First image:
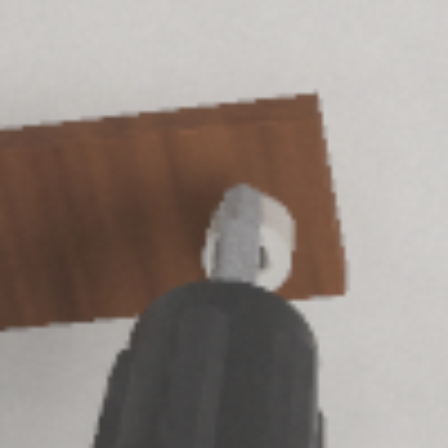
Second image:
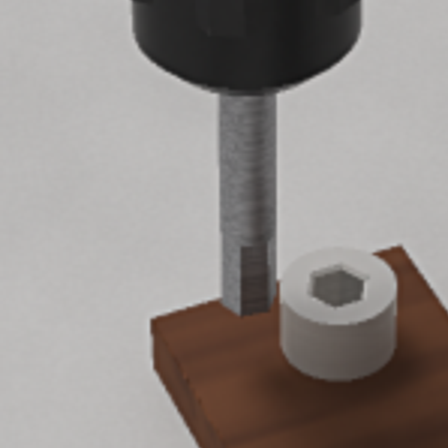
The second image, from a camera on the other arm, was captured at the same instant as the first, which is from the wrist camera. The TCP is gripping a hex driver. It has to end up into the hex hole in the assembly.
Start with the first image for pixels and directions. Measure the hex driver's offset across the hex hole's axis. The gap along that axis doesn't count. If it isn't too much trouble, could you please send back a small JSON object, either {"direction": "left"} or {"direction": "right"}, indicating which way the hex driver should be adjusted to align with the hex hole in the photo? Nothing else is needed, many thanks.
{"direction": "right"}

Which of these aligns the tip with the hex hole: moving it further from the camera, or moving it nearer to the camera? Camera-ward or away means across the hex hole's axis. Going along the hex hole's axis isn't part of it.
further

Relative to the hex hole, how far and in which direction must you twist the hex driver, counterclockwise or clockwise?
Twist it 8° counterclockwise.

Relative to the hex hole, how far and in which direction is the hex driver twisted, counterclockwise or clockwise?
It's twisted 8° clockwise.

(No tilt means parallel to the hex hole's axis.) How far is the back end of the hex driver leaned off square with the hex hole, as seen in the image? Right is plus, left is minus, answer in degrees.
2°

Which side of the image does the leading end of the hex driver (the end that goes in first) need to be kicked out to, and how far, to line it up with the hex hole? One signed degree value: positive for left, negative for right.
-2°

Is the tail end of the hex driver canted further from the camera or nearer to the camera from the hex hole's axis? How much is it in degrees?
further, 1 deg

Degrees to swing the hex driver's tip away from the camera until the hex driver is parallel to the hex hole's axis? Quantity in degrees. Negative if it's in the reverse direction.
1
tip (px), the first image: [243, 200]
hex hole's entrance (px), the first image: [247, 260]
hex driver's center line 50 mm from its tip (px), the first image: [213, 435]
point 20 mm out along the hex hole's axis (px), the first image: [232, 341]
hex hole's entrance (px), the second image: [338, 285]
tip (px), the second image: [248, 301]
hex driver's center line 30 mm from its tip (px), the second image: [247, 74]
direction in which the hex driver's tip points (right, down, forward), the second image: [0.05, 0.76, 0.65]
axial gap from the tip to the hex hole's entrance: 0.2 mm
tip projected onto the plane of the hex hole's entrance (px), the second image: [248, 303]
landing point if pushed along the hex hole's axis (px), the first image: [244, 199]
